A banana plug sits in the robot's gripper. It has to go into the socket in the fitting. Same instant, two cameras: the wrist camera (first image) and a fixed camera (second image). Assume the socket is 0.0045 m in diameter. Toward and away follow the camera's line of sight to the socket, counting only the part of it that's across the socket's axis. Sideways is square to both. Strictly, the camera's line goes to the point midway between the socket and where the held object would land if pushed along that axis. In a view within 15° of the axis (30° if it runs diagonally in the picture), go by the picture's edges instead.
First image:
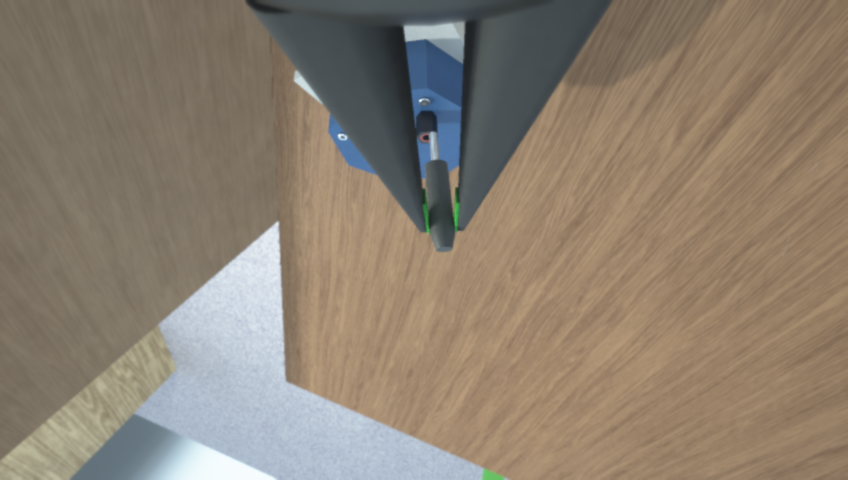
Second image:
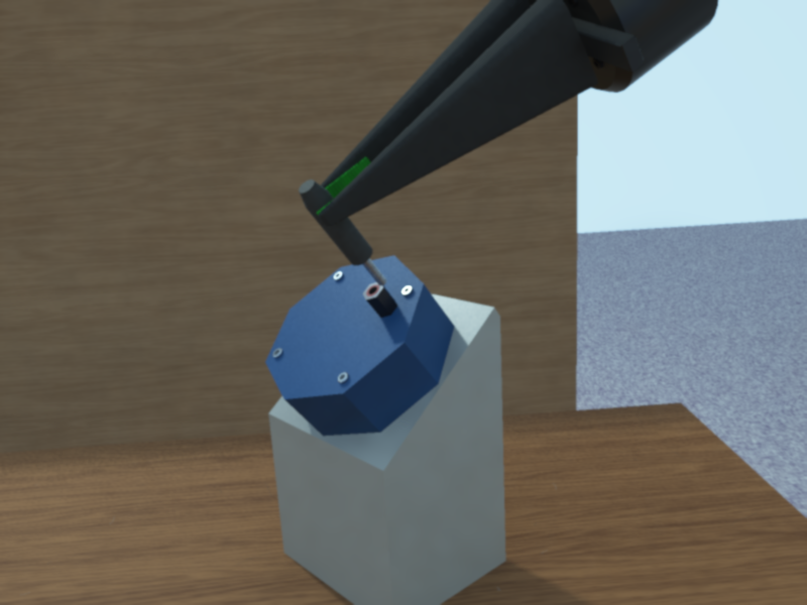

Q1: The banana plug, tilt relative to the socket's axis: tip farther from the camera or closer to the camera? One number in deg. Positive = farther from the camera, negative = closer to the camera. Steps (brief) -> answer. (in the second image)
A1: Tip at (383, 283)
50 mm back along its center line: (318, 201)
If it were straight, that would be at (316, 198)
The difference has a component of 3.1 px closer to the camera
At about 1.15 px/mm, that's 3.1 / 1.15 = 2.7 mm
Its tail end leans asin(2.7 / 50) = 3° that way, so its tip points farther from the camera
So: 3

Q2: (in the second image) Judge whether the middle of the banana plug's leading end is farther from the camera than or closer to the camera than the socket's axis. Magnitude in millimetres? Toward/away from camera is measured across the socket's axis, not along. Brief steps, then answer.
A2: The second image: tip at (383, 283), socket at (372, 290)
The first image: tip at (433, 133), socket at (426, 137)
Let g be the gap along the axis, d the offset away from the second image's camera, and s the offset to the right in the second image
s ≈ 5.4 mm
In the second image it looks -0.4 mm out along the axis: 0.83 g + 0.56 d - 0.01 s = -0.4
In the first image it looks 2.9 mm across the axis (right is positive): -1.0 d - 0.07 s = 2.9
Solving: g = 1.8 mm, d = -3.3 mm
So: closer, 3.3 mm

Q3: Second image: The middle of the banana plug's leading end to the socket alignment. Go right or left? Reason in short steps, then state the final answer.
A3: Tip at (383, 283), socket at (372, 290)
Gap along the axis ≈ 1.8 mm
Pushed straight in, it lands at (385, 286)
Its miss has a component of 12.6 px right
Scale that way ≈ 2.33 px/mm
Offset = 12.6 / 2.33 = 5.4 mm
So: left
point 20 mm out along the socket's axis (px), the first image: (427, 173)
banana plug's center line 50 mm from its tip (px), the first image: (442, 231)
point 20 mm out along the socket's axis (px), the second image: (347, 259)
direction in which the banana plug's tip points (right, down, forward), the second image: [0.48, 0.61, 0.63]
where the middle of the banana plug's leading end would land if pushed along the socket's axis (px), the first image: (432, 130)

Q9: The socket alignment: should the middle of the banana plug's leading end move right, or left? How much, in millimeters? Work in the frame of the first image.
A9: left, 3.0 mm

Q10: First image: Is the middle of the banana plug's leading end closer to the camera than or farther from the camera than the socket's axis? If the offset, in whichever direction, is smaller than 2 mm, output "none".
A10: closer

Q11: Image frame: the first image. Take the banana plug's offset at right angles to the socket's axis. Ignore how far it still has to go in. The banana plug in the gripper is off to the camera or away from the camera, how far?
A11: To the camera, 5.6 mm.
